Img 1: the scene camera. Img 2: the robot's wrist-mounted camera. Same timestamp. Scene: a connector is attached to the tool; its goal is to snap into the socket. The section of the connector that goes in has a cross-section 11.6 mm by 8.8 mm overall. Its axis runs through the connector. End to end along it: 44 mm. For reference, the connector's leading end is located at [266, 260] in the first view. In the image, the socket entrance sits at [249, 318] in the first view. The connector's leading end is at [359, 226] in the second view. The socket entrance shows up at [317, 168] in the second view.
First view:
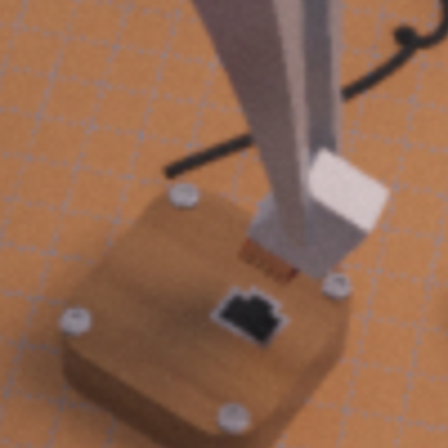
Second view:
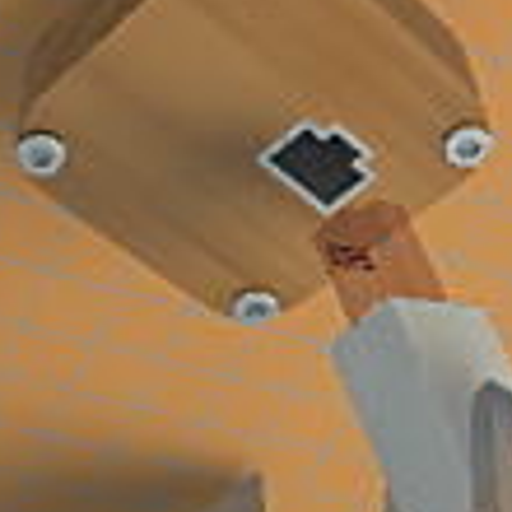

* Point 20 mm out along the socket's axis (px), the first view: [253, 265]
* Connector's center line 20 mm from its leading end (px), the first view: [301, 229]
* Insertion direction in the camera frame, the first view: [-0.06, 0.71, 0.70]
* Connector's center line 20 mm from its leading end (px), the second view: [422, 360]
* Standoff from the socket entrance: 17 mm
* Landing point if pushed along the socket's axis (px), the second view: [344, 148]
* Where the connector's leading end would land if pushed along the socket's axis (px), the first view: [263, 303]
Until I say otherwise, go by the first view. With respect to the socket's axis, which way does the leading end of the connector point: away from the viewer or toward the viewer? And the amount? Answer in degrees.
13.3 deg away
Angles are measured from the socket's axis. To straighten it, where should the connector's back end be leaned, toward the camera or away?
It should be leaned away from the camera.
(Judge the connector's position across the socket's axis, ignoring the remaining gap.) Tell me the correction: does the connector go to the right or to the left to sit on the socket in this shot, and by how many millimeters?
To the left, 3 millimeters
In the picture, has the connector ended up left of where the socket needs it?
No
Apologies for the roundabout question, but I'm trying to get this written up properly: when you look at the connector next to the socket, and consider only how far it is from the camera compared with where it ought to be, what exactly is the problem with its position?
It's too far from the camera
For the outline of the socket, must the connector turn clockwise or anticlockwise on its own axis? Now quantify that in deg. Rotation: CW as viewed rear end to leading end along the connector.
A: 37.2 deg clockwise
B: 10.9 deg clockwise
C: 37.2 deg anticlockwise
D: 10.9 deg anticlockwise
B
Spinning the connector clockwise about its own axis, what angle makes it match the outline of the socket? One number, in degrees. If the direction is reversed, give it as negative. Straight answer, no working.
10.9
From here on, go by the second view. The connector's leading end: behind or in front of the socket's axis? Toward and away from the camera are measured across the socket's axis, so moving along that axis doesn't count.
In front
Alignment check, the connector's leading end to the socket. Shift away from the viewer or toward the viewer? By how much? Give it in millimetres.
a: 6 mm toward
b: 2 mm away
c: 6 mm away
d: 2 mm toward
b
